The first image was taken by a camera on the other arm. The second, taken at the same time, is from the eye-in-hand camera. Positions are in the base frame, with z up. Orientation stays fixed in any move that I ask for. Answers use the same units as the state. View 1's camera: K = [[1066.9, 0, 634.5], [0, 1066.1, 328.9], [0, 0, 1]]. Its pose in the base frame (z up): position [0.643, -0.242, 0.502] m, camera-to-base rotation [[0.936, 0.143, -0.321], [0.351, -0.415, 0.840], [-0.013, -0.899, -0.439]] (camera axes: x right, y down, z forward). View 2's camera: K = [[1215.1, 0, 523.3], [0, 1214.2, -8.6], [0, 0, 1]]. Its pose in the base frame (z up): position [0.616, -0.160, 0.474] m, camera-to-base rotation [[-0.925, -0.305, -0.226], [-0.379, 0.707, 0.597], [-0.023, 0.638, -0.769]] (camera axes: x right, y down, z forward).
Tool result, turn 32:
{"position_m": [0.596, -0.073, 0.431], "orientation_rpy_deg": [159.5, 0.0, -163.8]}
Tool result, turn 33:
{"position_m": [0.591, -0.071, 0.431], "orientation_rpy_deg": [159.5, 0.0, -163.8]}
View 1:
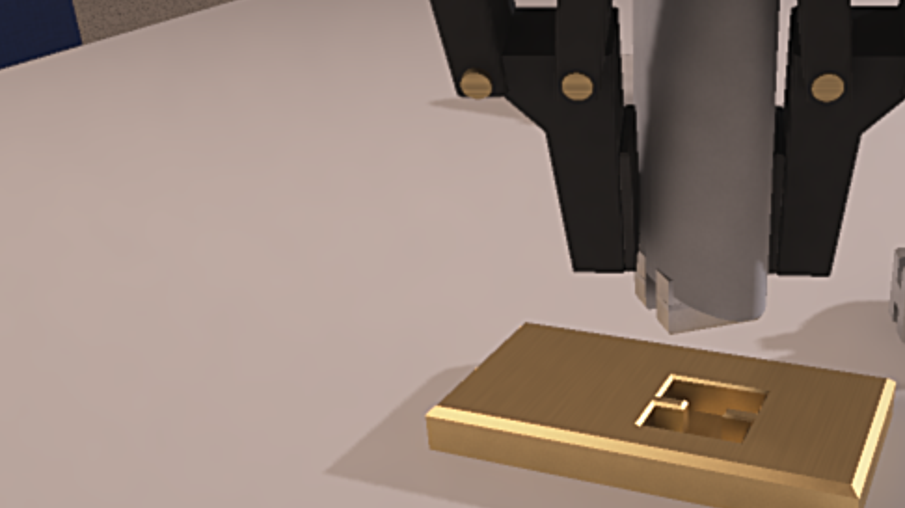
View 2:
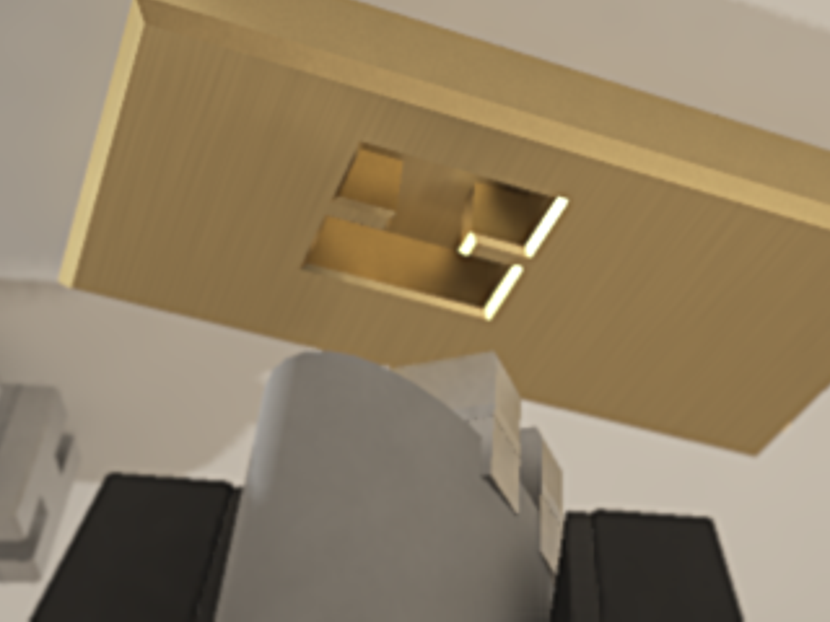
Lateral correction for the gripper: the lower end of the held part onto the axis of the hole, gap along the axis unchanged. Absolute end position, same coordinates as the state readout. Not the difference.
[0.591, -0.064, 0.431]
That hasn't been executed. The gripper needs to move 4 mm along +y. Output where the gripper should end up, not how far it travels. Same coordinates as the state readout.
[0.591, -0.067, 0.431]
